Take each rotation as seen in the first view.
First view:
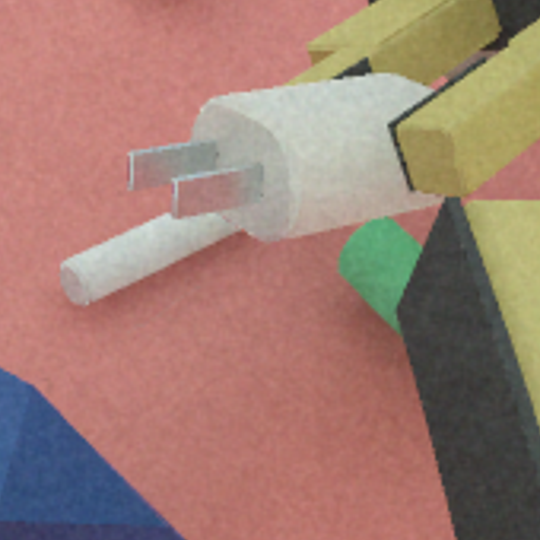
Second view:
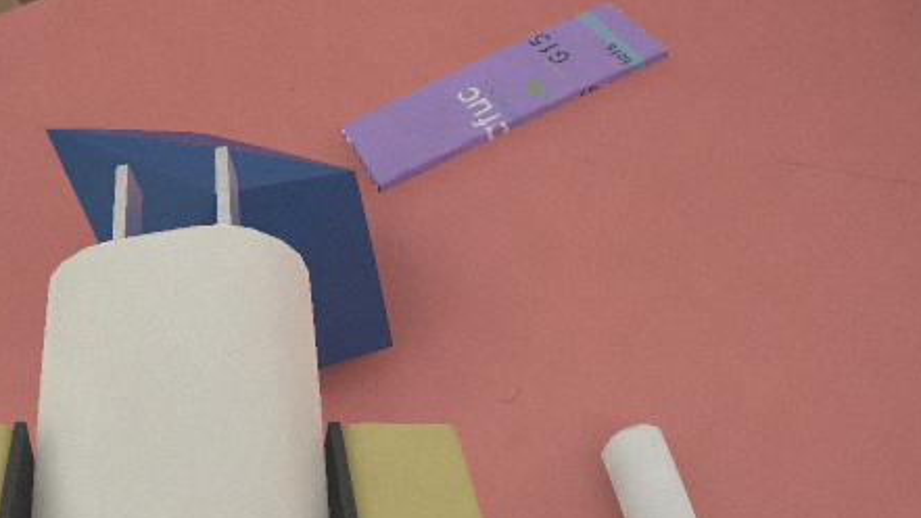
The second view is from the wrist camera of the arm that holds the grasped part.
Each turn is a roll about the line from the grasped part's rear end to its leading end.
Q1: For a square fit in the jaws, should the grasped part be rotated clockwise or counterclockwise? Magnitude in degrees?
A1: 15° counterclockwise
